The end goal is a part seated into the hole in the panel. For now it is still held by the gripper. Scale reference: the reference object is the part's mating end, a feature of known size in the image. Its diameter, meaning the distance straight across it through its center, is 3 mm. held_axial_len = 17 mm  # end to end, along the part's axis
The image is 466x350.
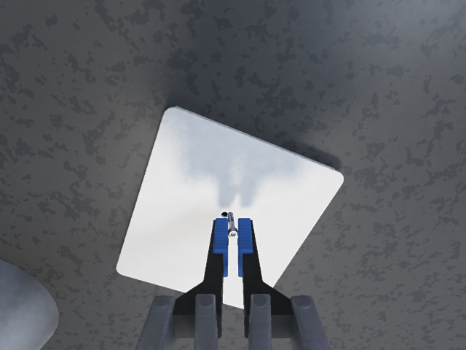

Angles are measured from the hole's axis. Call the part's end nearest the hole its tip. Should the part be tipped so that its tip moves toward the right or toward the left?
Its tip should move toward the right.

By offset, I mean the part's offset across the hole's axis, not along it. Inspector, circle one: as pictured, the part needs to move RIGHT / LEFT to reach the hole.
Left

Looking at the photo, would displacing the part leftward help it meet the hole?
Yes

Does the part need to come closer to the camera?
No.
